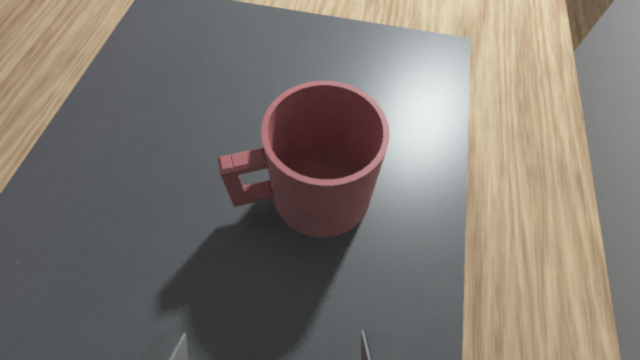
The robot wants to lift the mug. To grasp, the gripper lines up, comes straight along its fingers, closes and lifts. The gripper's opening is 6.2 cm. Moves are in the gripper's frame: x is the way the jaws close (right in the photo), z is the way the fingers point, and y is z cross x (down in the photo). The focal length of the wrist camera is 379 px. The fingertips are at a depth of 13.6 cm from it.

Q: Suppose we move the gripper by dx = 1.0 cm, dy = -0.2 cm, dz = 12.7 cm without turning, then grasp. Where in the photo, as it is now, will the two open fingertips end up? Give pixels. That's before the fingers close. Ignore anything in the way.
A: (260, 227) and (351, 226)

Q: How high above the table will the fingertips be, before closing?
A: 1.3 cm

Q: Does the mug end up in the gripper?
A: No

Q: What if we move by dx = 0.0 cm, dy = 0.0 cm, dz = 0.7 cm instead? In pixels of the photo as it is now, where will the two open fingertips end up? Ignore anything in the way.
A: (193, 334) and (358, 331)

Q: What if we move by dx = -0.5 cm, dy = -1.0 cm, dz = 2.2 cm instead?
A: (191, 290) and (343, 288)

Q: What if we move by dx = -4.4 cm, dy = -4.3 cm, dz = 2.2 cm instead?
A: (83, 214) and (244, 212)

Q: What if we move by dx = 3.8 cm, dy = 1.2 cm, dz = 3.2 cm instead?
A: (297, 324) and (435, 321)
